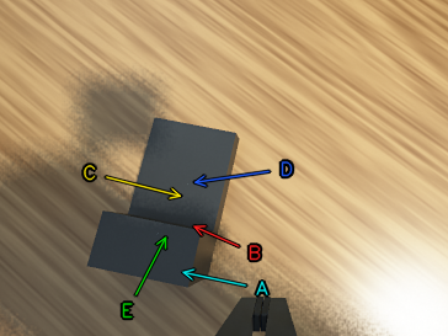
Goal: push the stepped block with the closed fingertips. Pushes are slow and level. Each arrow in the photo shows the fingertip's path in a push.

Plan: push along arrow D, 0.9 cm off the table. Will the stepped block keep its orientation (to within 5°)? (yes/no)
no
